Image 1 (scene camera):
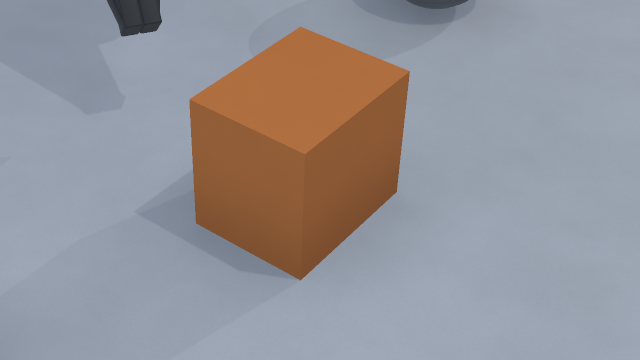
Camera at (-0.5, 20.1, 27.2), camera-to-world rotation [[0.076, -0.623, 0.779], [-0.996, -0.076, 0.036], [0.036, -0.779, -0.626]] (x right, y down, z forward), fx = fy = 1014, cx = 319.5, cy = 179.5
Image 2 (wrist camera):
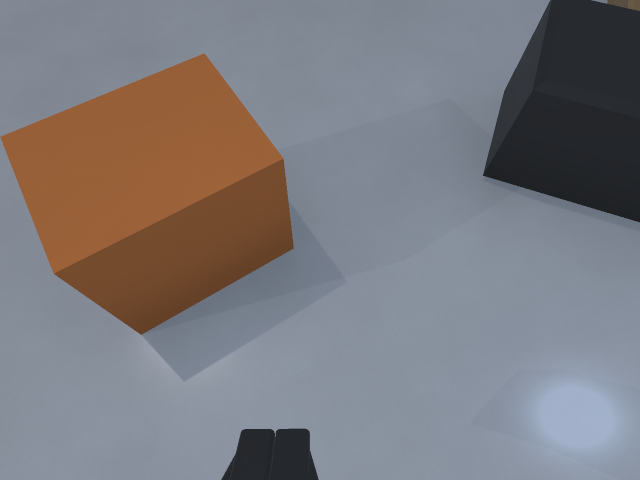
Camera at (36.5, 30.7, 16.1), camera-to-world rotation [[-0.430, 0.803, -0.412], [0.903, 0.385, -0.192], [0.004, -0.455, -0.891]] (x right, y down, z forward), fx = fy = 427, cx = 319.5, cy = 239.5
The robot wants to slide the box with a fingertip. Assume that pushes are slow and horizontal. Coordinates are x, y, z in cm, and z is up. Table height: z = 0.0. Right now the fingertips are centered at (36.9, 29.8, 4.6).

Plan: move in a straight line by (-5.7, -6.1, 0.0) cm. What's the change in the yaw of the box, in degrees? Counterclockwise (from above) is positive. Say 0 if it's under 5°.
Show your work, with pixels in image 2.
The push goes from (276, 456) to (192, 187).
In image 2, it goes mostly up.
The center of mass is at (171, 201). Projected to the push's height, it's at (156, 175).
The push's line passes right of the center of mass.
Pushing up, right of the center of mass, turns it counterclockwise.
Answer: 11

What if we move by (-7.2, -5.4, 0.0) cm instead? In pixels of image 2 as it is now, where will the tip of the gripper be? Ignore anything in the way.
(236, 160)

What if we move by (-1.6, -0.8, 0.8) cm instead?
(274, 374)

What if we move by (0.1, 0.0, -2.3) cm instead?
(281, 461)
